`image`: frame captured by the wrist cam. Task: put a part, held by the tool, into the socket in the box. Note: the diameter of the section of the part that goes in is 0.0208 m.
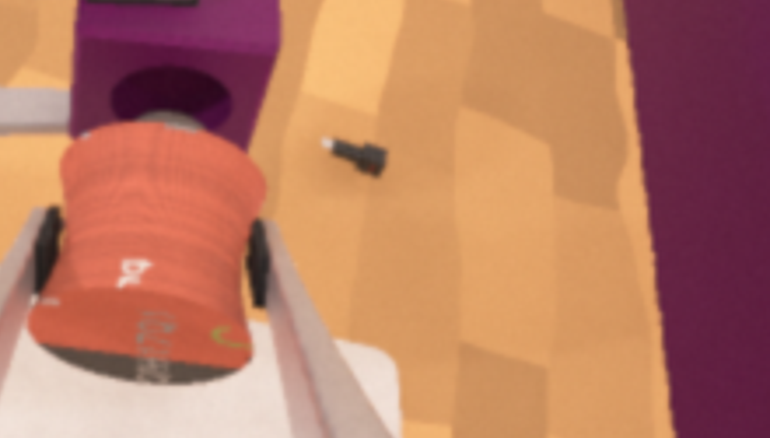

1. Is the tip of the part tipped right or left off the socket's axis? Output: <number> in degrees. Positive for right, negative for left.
4.5

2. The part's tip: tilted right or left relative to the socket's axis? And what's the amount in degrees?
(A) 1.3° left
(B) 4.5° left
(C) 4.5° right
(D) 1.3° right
C

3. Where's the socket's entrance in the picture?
(171, 104)

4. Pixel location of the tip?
(169, 135)

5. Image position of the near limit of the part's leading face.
(170, 112)

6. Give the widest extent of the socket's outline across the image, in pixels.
124 px

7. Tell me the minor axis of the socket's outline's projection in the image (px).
73 px

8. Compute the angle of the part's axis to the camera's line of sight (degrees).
55.4°

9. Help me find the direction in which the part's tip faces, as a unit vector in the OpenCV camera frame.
[0.12, -0.82, 0.55]

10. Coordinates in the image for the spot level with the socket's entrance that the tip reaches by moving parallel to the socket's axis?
(171, 103)
